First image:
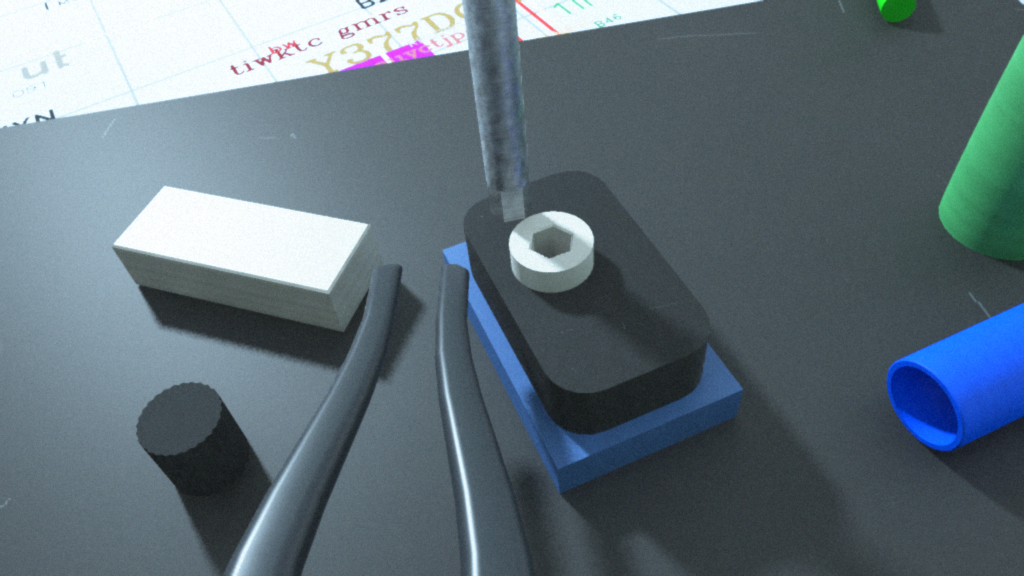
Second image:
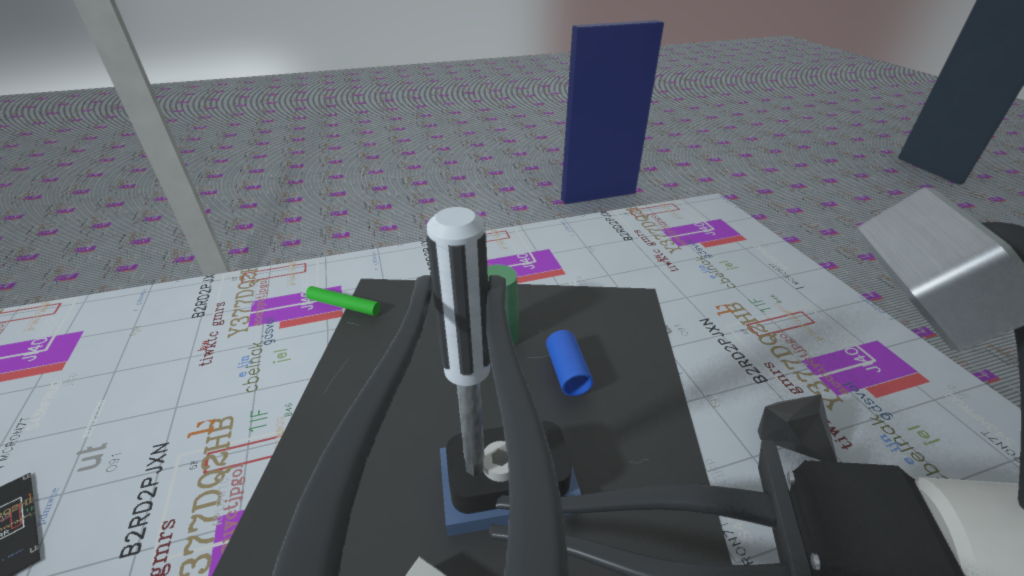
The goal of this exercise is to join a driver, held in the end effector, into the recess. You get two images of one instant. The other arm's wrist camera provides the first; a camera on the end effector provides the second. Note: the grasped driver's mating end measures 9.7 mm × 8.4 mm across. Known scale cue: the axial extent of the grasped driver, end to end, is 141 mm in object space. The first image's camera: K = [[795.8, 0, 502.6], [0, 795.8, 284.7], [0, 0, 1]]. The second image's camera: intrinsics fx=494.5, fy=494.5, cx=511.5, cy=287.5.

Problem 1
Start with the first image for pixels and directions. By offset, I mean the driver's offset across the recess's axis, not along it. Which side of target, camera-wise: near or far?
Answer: Far.
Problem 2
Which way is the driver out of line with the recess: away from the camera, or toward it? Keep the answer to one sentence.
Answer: It is out of line away from the camera.
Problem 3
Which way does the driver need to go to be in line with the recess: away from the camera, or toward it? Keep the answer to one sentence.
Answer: It needs to go toward the camera.
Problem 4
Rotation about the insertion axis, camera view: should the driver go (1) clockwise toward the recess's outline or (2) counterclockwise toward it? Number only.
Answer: 2
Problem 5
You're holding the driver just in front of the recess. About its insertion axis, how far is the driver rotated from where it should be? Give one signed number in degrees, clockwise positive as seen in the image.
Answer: +12°
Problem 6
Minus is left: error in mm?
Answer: -8.4 mm
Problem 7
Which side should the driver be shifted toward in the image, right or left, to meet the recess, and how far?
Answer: Right, 8.4 mm
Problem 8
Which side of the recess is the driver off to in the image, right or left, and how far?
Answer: Left, 8.4 mm
